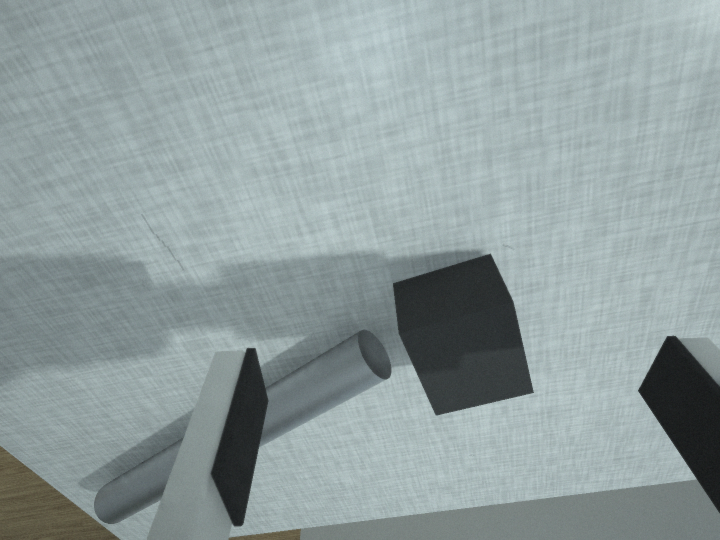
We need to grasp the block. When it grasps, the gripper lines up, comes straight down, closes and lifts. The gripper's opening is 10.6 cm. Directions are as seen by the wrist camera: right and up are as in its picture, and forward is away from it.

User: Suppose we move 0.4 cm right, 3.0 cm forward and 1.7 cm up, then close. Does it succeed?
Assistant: Yes.
